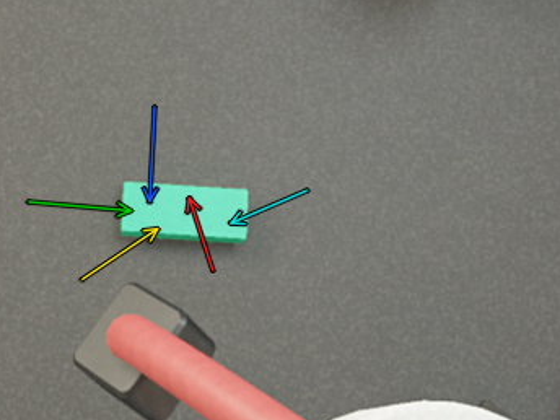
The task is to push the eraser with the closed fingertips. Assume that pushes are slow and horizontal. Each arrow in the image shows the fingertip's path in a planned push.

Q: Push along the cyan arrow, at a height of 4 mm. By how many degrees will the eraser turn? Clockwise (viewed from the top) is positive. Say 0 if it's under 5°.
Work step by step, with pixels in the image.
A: The push goes from (307, 190) to (231, 223).
In the image, it goes mostly left.
The center of mass is at (183, 213).
The push's line passes below the center of mass.
Pushing left, below the center of mass, turns it clockwise.
Answer: 12
